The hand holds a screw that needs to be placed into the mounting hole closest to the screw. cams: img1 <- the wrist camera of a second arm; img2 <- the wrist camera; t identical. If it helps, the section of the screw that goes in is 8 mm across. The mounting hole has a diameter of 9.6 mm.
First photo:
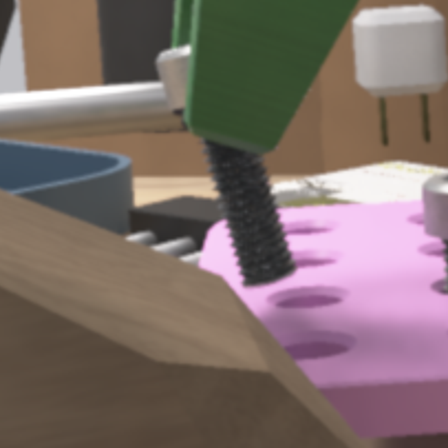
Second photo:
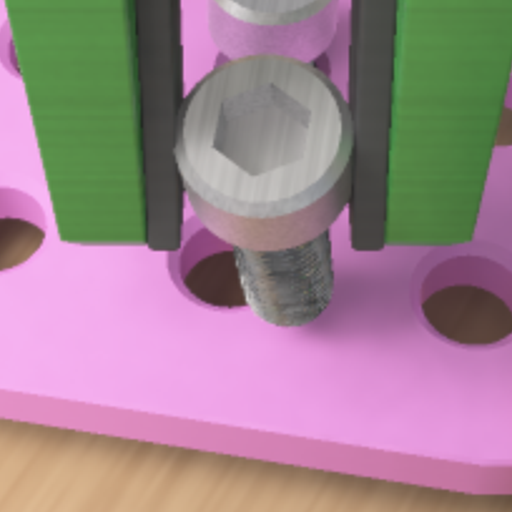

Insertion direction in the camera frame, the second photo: [0.00, 0.56, 0.83]
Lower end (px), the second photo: x=289, y=286
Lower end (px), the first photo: x=270, y=279
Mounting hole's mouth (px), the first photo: x=308, y=296
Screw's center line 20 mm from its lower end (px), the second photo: x=274, y=198
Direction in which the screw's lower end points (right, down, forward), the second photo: [0.07, 0.37, 0.92]

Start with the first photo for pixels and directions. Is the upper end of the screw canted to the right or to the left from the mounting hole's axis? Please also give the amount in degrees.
12° left

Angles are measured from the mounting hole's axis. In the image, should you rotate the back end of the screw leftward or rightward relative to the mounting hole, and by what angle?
Rightward, 12°
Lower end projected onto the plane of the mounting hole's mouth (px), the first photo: x=272, y=311
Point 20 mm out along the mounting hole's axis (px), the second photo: x=225, y=125
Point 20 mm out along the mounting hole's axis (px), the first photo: x=298, y=150
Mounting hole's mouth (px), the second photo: x=230, y=257
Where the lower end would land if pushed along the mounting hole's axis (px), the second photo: x=288, y=311

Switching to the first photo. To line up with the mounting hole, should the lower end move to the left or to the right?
Right

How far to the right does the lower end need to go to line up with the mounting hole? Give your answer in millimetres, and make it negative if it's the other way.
4.9
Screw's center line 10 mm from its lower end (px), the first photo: x=248, y=206

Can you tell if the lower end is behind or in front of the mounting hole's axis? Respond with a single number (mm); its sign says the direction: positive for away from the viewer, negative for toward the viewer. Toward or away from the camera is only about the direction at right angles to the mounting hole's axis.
-6.1

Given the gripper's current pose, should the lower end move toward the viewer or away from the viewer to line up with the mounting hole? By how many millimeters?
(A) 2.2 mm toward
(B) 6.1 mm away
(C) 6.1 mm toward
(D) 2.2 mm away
B
